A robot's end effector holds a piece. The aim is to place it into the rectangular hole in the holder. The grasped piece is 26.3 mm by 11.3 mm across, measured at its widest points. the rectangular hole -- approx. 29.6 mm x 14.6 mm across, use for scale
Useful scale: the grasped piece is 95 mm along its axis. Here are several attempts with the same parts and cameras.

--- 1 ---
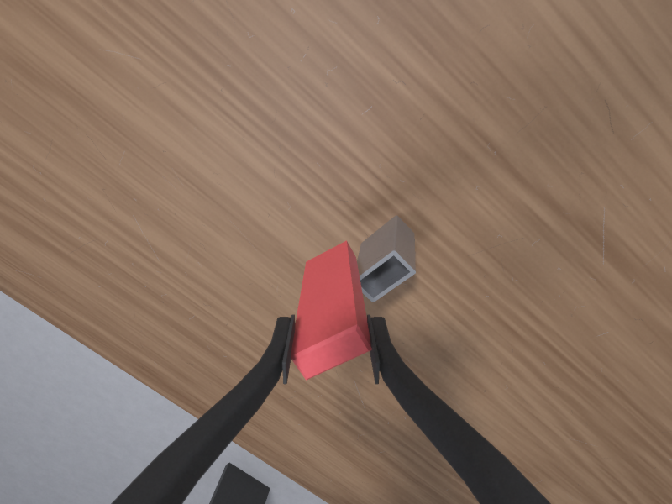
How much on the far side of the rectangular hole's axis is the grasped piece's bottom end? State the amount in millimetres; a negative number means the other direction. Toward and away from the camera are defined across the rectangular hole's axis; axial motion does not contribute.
-9.8
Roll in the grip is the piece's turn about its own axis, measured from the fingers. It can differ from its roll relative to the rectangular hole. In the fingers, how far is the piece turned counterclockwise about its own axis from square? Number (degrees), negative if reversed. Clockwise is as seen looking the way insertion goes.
29.0
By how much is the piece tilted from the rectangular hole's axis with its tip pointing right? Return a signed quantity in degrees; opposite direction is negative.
-8.3
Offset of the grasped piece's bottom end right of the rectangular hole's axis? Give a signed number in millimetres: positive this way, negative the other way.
-32.1
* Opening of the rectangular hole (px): (383, 277)
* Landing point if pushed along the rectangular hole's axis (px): (333, 252)

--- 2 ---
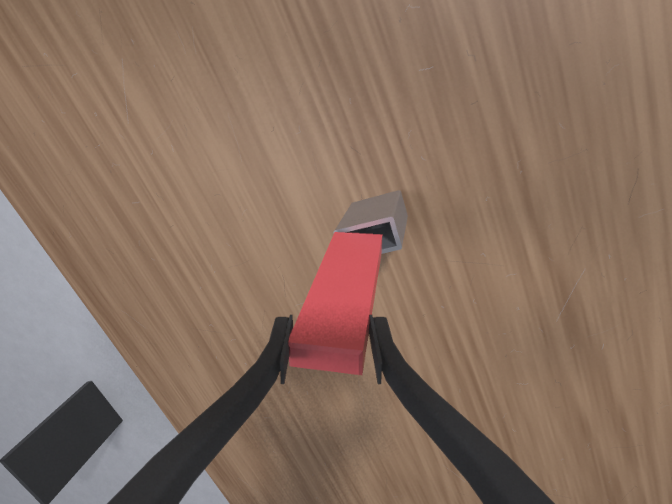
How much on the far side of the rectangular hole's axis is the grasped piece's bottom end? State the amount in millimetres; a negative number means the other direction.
2.6
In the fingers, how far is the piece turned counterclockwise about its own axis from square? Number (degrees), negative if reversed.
1.3
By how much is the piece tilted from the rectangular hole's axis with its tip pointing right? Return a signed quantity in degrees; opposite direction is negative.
-3.6
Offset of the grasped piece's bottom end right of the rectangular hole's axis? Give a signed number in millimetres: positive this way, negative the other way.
-4.2
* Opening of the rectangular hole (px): (367, 239)
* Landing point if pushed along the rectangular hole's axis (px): (358, 240)

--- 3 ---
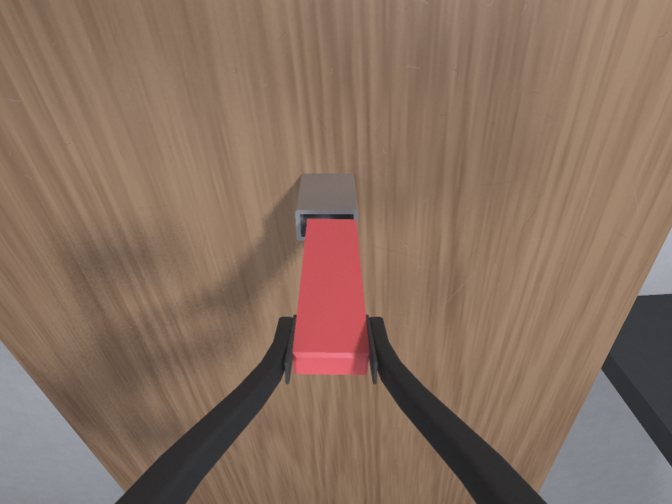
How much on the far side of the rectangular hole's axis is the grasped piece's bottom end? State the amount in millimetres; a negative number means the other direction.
-2.0
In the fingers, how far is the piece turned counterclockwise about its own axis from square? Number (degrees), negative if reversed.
-1.2
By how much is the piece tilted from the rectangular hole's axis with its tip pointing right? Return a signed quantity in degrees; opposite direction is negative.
0.2
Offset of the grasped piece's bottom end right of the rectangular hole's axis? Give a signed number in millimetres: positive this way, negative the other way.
2.6
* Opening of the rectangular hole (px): (326, 225)
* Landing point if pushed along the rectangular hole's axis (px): (331, 222)

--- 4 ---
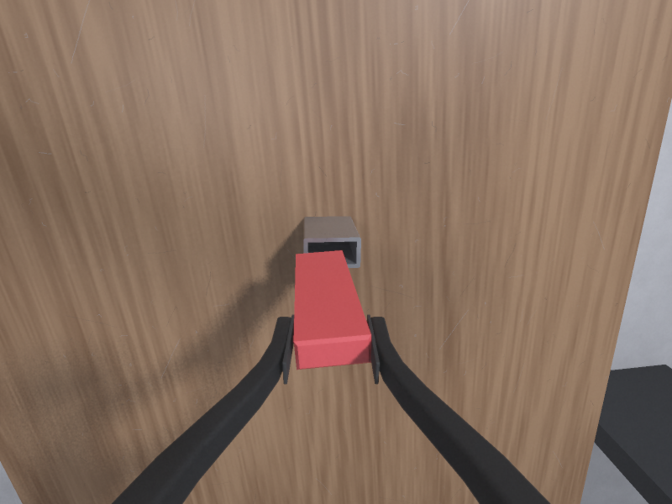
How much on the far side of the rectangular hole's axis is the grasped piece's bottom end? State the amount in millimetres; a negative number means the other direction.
-1.7
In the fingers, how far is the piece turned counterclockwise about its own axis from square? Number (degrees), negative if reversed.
3.3
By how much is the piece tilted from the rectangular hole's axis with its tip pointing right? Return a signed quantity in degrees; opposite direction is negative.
-0.9
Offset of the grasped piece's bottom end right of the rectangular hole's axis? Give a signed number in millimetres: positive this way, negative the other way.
-8.2
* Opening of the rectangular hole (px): (332, 253)
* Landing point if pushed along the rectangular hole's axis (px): (318, 252)

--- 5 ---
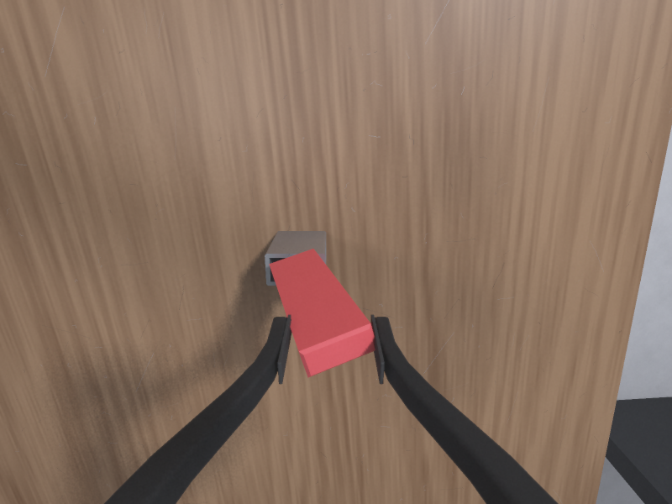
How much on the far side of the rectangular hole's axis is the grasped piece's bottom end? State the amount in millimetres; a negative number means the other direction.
-4.4
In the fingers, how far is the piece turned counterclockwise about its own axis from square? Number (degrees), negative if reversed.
15.6
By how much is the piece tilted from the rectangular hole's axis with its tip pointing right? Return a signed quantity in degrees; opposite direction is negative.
-14.1
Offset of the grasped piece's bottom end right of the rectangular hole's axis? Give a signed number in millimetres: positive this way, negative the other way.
-1.5
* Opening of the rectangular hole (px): (295, 269)
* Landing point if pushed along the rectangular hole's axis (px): (294, 262)

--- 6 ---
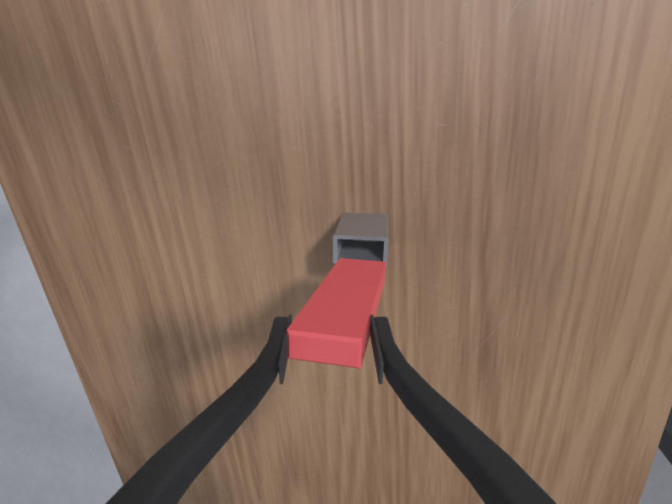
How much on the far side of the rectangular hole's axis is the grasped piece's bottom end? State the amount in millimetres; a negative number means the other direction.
0.1
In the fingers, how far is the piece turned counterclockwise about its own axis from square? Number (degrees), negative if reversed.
-1.1
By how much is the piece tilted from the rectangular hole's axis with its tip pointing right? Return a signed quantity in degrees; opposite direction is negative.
5.6
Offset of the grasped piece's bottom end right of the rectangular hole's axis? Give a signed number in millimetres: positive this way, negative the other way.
3.2
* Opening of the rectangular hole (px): (360, 250)
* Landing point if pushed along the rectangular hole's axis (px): (365, 251)

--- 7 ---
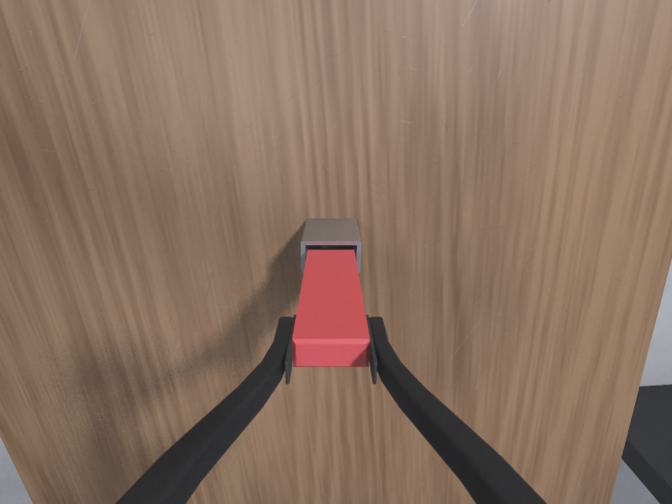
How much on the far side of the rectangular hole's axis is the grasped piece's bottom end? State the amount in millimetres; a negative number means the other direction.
0.0
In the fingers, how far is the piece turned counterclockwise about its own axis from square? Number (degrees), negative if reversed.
0.0
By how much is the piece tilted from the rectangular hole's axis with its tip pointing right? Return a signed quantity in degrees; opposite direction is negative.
0.0
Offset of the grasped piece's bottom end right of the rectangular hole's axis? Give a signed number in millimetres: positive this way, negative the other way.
0.0
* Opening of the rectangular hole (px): (331, 257)
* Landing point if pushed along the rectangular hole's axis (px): (331, 257)
